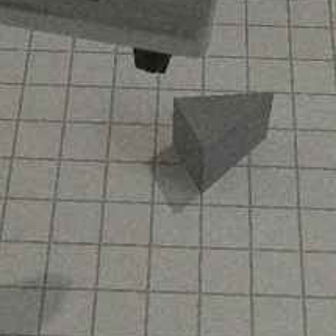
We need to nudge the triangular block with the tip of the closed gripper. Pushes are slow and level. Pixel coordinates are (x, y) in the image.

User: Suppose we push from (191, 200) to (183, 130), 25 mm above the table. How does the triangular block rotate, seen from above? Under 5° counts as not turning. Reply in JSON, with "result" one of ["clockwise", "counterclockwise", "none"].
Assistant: {"result": "clockwise"}
